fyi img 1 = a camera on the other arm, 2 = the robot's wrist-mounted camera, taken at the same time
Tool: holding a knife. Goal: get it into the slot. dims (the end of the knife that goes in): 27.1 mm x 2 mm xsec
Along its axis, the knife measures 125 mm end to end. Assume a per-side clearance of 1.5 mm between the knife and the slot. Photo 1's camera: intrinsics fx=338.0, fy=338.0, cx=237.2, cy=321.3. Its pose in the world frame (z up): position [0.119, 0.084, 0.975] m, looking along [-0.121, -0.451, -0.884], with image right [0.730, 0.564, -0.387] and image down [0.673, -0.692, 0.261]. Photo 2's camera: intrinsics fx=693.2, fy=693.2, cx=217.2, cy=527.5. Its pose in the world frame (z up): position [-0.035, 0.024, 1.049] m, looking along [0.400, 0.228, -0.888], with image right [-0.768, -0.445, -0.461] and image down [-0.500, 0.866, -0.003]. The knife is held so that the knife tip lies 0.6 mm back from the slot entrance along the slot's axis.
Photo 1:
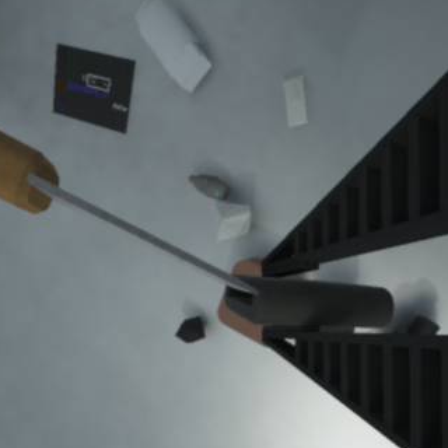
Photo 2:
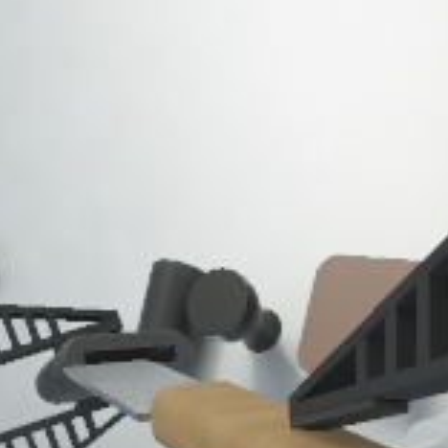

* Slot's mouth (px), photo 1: (238, 293)
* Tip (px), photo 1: (245, 289)
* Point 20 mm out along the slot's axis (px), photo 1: (180, 290)
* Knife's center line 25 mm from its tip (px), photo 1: (172, 253)
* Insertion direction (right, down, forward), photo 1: [0.96, 0.03, 0.28]
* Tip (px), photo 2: (104, 365)
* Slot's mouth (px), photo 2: (131, 356)
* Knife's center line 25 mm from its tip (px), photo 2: (135, 381)
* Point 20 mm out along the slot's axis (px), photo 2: (153, 340)
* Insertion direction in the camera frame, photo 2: [-0.42, 0.00, 0.91]
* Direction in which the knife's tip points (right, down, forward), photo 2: [-0.47, -0.37, 0.80]
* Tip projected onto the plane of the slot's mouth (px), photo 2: (104, 365)
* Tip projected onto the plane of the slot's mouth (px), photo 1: (247, 289)
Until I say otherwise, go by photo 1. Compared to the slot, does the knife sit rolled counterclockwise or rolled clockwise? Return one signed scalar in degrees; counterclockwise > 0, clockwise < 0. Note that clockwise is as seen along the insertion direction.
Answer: 0
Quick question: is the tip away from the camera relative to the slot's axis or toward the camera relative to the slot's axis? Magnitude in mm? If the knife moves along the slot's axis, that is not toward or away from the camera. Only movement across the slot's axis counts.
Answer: Toward, 9.4 mm
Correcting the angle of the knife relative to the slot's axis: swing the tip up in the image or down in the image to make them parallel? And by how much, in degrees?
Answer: Up, 22 deg
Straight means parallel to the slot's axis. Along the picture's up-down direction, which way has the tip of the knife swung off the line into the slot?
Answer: Downward
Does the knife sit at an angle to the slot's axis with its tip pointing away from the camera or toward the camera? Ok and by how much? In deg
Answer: 0 deg
